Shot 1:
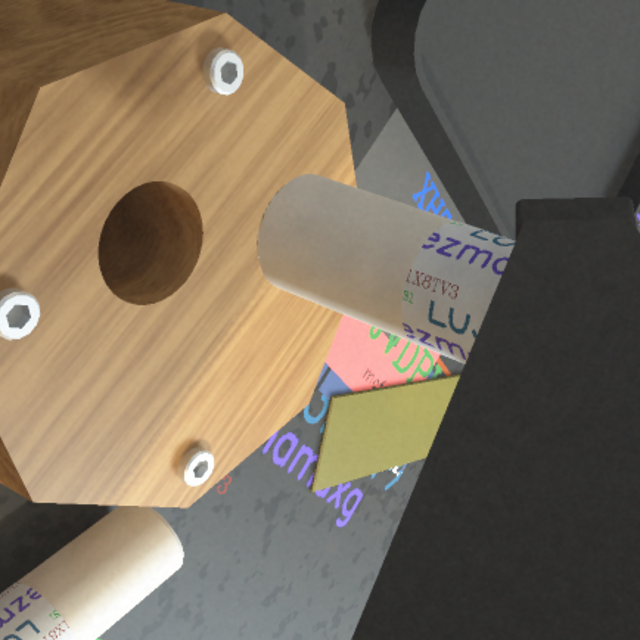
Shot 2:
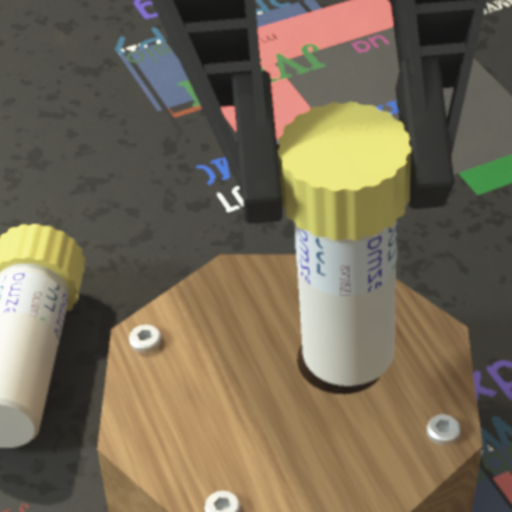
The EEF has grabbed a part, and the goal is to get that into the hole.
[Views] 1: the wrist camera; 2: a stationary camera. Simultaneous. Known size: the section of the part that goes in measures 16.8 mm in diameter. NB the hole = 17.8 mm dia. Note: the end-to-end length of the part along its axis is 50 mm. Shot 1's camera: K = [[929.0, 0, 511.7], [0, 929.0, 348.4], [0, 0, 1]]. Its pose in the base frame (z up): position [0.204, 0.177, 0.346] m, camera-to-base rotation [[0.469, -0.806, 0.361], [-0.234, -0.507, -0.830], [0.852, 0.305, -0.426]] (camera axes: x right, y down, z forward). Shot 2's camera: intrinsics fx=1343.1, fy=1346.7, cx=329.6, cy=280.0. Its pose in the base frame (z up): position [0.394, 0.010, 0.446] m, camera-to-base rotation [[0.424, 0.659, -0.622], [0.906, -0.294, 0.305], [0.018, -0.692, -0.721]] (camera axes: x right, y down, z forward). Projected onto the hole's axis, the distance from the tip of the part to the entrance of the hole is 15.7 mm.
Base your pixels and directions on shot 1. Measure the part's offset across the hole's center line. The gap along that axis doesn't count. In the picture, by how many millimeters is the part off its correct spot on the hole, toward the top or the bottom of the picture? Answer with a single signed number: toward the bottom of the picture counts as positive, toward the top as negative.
-8.4 mm

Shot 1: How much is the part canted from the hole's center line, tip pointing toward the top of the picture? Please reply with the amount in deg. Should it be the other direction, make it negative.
1.4

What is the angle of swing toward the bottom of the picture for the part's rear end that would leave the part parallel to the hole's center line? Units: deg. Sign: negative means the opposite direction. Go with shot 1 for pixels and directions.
-1.4

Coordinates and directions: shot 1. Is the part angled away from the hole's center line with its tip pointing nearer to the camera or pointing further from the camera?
Nearer

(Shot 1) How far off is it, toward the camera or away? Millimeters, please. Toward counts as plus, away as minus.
-8.5 mm

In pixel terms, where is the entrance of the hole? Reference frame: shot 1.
(153, 244)

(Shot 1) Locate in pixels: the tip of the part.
(295, 230)

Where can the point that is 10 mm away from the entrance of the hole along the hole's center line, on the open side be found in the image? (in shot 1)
(204, 263)

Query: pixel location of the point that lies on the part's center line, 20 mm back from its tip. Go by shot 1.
(411, 273)

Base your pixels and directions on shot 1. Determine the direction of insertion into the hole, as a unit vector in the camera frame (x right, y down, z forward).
[-0.85, -0.30, 0.43]

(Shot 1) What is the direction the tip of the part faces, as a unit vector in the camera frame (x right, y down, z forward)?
[-0.86, -0.33, 0.39]

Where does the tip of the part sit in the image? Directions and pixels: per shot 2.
(348, 353)

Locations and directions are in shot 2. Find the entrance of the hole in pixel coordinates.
(341, 359)

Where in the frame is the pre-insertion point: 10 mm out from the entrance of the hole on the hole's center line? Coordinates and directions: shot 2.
(343, 325)

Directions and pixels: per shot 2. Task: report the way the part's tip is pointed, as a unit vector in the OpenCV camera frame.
[0.03, 0.68, 0.73]

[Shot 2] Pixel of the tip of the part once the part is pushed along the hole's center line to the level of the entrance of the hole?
(346, 406)

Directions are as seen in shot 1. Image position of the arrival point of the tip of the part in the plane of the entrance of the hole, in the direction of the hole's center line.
(215, 203)

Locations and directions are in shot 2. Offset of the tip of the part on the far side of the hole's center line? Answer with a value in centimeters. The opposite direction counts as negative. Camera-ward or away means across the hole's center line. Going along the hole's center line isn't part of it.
-1.18

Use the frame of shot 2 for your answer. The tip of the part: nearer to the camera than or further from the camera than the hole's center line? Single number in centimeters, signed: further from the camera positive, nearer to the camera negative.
-1.18

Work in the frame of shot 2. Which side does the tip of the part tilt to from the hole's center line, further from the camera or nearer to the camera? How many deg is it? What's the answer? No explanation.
0.8° further
